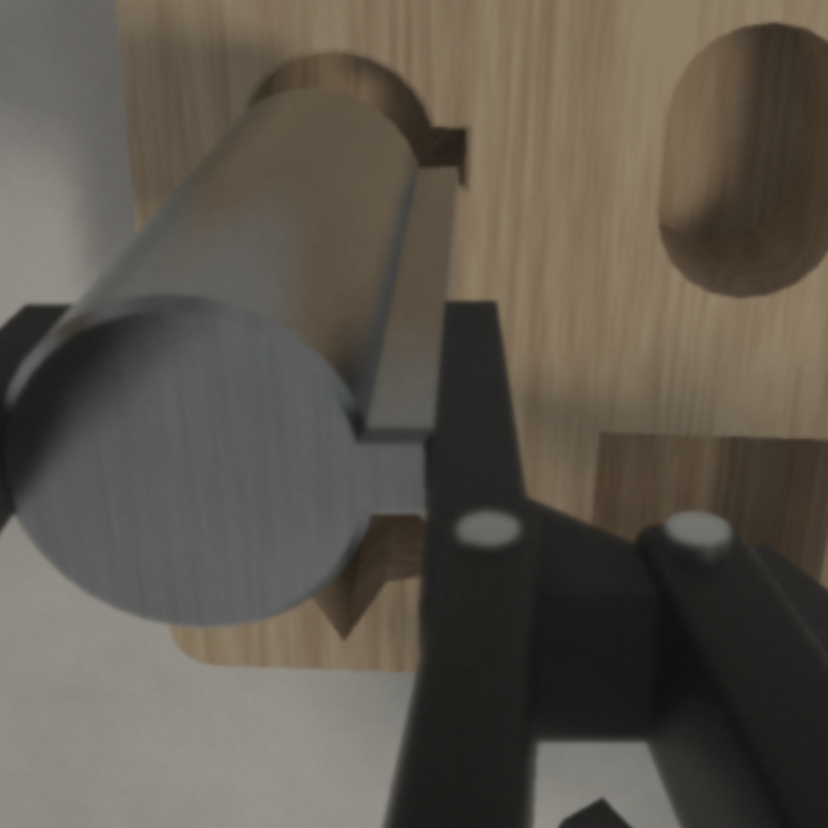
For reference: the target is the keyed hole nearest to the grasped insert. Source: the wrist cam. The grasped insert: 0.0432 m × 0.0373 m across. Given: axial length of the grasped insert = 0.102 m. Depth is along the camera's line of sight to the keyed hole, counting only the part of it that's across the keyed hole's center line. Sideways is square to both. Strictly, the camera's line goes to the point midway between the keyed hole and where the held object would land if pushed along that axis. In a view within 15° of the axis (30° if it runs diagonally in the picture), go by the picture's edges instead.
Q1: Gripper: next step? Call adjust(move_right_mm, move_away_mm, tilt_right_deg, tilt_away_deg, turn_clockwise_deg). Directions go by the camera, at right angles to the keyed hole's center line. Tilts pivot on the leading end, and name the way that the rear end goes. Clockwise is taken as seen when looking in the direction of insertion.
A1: adjust(-0.1, 0.2, 0, 0, 2)

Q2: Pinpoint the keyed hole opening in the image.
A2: (336, 154)

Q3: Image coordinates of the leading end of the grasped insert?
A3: (317, 194)

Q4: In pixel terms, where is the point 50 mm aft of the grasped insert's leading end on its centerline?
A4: (271, 293)

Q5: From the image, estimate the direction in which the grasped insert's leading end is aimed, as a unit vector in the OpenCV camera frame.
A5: [0.03, -0.40, 0.91]

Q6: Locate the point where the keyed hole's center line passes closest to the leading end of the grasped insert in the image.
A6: (317, 195)

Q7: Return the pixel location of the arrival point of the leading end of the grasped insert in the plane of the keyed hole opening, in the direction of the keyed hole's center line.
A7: (336, 153)

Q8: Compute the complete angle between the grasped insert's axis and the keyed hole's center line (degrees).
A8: 0°
